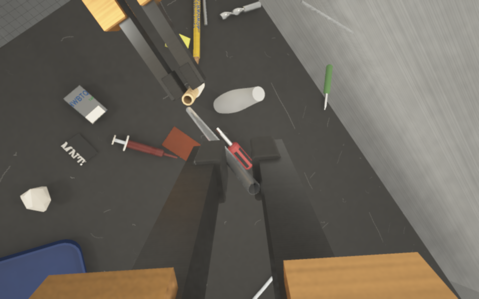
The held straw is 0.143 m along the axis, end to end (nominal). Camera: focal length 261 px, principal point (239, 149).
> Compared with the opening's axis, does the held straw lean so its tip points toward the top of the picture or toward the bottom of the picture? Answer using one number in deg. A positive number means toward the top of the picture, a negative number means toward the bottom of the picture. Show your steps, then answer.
Tip at (188, 109)
50 mm back along its center line: (200, 124)
If it were straight, that would be at (175, 131)
The difference has a component of 5.5 px toward the top of the picture
At about 1.43 px/mm, that's 5.5 / 1.43 = 3.8 mm
Its back end leans asin(3.8 / 50) = 4° that way, so its tip points toward the bottom of the picture
=> -4

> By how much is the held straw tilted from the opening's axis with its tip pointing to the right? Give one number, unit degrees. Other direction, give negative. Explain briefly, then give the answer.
Tip at (188, 109)
50 mm back along its center line: (200, 124)
If it were straight, that would be at (175, 131)
The difference has a component of 24.7 px to the right
At about 1.52 px/mm, that's 24.7 / 1.52 = 16.2 mm
Its back end leans asin(16.2 / 50) = 19° that way, so its tip points to the left
=> -19

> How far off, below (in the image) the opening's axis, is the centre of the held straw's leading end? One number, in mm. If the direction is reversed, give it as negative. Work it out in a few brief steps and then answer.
Tip at (188, 109), opening at (187, 99)
Gap along the axis ≈ 1.6 mm
Pushed straight in, it lands at (189, 109)
Its miss has a component of 9.5 px toward the bottom of the picture
Scale that way ≈ 1.18 px/mm
Offset = 9.5 / 1.18 = 8.1 mm
=> 8.1

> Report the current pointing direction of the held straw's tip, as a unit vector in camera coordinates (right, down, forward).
[-0.33, -0.33, 0.89]

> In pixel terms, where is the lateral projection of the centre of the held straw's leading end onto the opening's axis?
(187, 100)
